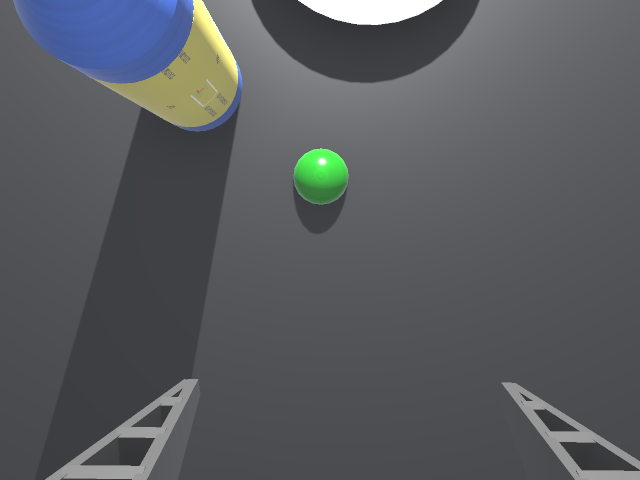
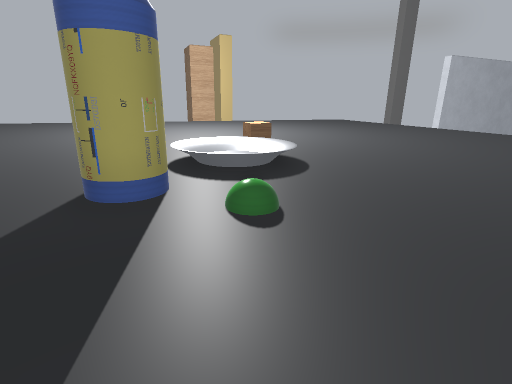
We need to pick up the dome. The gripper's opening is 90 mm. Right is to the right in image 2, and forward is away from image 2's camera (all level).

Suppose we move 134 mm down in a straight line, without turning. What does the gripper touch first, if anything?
Nothing
